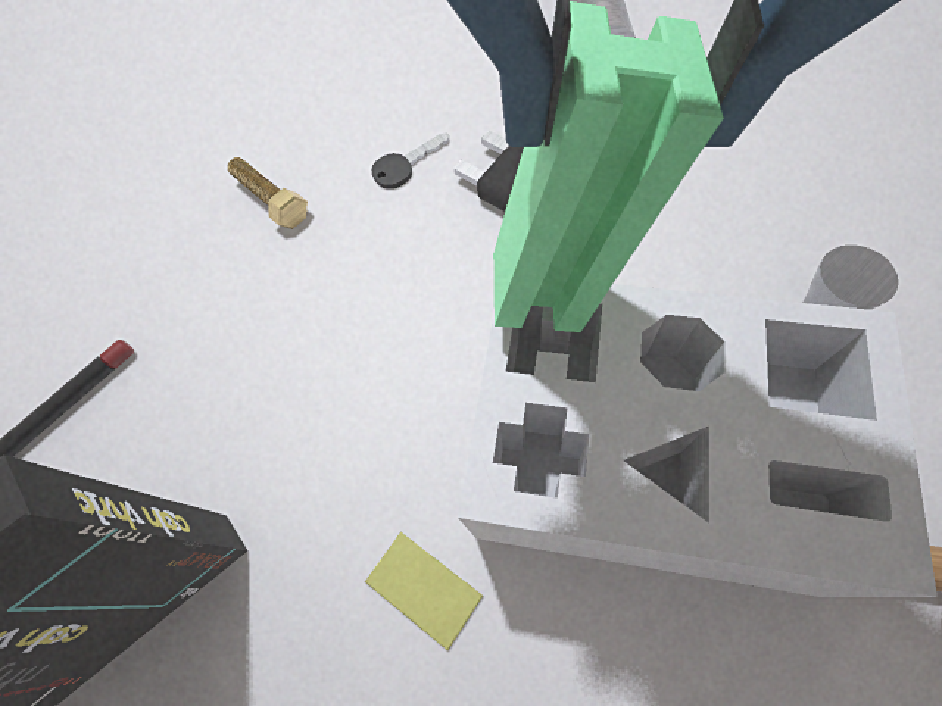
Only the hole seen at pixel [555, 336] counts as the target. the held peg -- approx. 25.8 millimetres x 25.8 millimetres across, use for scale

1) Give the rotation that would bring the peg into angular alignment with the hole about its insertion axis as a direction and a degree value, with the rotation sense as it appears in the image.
clockwise 10 deg
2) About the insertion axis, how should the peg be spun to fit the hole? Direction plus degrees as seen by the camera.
CW 10°
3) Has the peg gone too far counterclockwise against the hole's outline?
Yes
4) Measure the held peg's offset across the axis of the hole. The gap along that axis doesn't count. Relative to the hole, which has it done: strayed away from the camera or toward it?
away
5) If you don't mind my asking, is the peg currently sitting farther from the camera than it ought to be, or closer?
farther
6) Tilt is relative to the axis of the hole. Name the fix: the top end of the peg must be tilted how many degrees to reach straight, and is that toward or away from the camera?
4 degrees toward the camera
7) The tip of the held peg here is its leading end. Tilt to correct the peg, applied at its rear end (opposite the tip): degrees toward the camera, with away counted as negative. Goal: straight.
4°
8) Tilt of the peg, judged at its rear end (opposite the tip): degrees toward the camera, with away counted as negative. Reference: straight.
-4°
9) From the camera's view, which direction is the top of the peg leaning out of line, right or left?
Right
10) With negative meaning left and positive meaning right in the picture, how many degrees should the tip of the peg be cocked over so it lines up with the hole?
13°
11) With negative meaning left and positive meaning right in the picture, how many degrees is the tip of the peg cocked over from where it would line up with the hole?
-13°
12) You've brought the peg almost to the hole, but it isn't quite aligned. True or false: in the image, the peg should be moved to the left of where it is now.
False
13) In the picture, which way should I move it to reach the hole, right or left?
right
